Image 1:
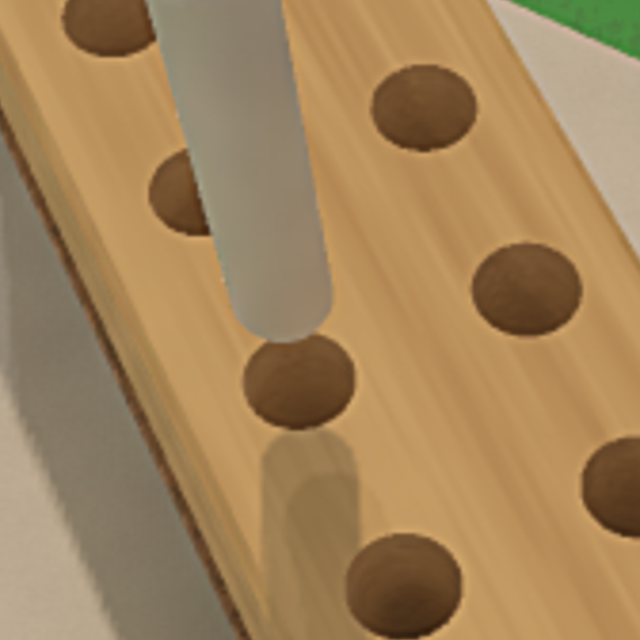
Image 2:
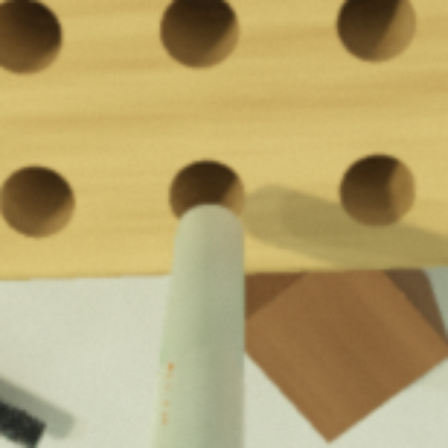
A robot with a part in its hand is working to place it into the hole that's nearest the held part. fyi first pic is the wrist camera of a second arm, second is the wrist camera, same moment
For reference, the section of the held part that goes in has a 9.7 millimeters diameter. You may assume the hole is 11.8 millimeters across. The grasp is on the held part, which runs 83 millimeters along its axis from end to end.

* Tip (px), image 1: (283, 303)
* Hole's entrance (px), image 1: (299, 380)
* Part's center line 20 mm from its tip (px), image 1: (250, 157)
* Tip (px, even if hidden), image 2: (210, 234)
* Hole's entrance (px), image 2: (207, 196)
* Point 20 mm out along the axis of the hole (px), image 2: (203, 251)
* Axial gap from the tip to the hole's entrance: 14.2 mm
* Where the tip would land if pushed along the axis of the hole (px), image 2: (212, 196)
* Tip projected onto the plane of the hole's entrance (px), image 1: (302, 386)
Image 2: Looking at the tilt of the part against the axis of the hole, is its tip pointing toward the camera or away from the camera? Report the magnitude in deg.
0°
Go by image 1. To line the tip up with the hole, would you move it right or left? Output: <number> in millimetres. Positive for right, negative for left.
-0.2
